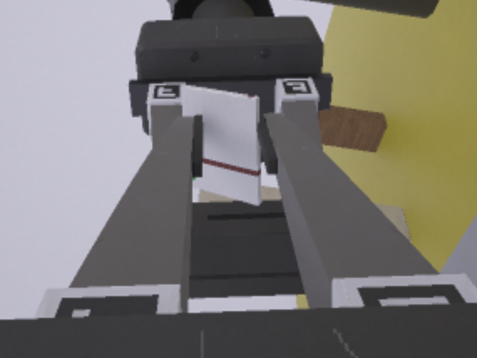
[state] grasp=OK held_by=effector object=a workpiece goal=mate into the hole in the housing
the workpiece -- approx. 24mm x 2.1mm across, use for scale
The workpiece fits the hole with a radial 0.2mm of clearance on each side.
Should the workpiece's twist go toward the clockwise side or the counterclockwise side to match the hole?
counterclockwise
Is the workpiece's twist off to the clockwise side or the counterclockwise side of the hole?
clockwise
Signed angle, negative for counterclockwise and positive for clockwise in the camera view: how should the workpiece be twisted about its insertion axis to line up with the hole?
-32°
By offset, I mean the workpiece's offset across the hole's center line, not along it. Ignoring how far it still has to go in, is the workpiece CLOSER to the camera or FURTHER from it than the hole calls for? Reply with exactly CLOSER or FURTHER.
CLOSER
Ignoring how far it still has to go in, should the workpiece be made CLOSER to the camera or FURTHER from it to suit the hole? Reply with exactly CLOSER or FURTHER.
FURTHER
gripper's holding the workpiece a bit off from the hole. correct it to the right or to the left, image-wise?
to the right
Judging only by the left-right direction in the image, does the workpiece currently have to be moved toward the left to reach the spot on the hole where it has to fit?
No
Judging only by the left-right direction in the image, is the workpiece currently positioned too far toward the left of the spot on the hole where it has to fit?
Yes
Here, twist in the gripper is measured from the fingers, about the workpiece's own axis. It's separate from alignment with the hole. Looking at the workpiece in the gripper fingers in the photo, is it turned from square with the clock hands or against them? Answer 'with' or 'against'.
with
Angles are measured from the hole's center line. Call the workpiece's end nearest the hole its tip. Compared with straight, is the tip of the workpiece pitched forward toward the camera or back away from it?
The tip is pitched forward toward the camera.
